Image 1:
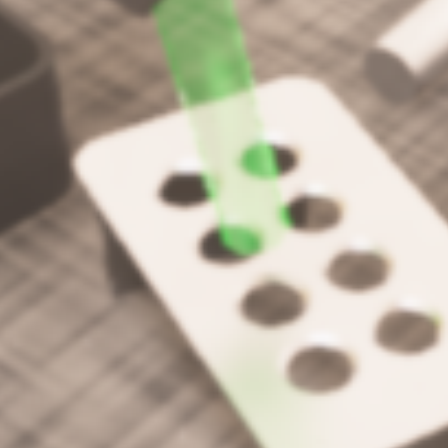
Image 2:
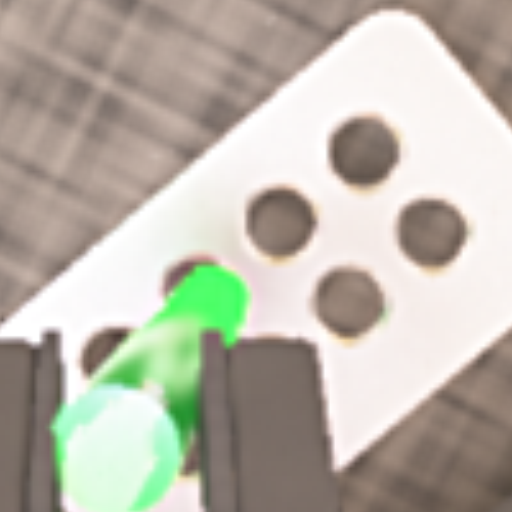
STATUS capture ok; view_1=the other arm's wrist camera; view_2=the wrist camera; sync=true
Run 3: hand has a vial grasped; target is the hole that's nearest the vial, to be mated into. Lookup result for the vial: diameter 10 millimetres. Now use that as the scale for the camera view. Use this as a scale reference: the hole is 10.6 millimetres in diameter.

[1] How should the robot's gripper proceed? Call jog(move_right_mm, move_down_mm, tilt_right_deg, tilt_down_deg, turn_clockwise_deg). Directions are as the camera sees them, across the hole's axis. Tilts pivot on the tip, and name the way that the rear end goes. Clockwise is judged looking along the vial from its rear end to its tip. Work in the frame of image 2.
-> jog(-0.7, 2.3, 12, 5, 0)
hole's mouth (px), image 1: [272, 300]
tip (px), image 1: [256, 231]
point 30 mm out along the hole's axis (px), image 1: [266, 160]
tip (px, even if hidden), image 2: [214, 301]
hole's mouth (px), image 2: [198, 294]
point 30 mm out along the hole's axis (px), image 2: [222, 349]
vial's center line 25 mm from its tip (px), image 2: [193, 333]
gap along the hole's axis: 14 mm
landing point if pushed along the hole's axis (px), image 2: [203, 278]
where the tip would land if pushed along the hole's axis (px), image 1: [259, 294]
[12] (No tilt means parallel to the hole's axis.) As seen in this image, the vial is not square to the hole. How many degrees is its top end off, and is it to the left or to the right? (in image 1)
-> 7.6 degrees, to the left
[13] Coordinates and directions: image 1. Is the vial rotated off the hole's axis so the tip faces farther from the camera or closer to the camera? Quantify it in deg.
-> 10.5° farther
